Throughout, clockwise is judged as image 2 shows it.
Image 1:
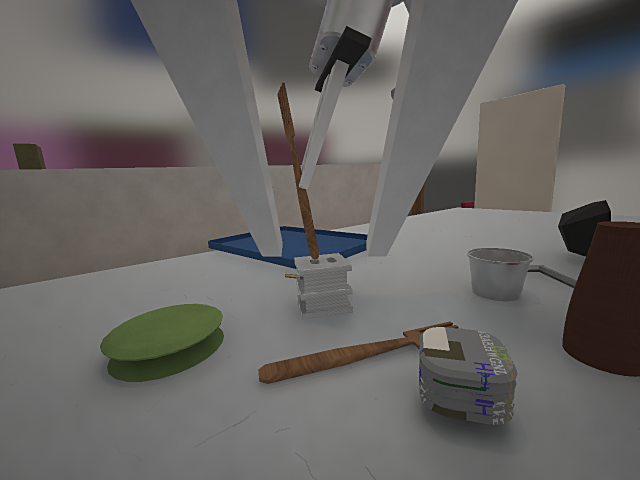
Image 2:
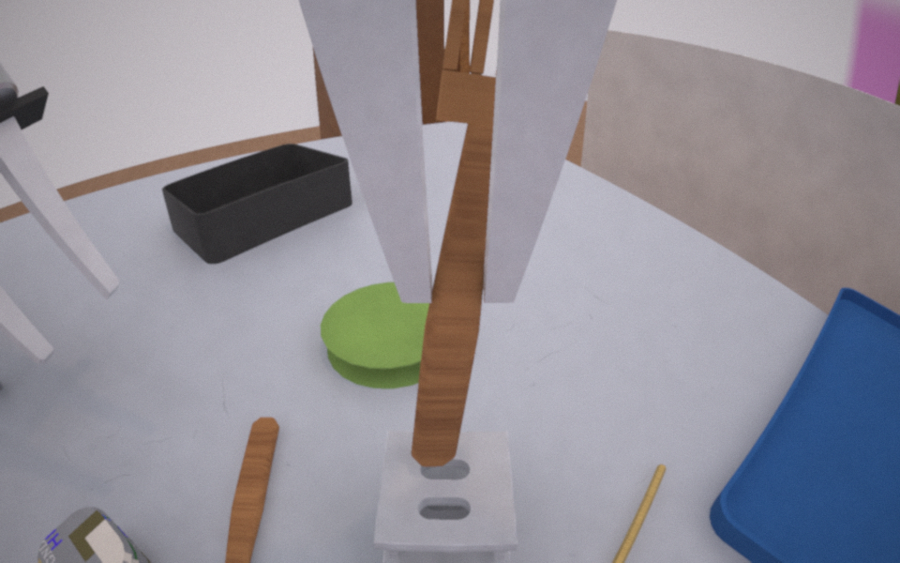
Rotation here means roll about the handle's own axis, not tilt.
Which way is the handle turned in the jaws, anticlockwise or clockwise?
Anticlockwise
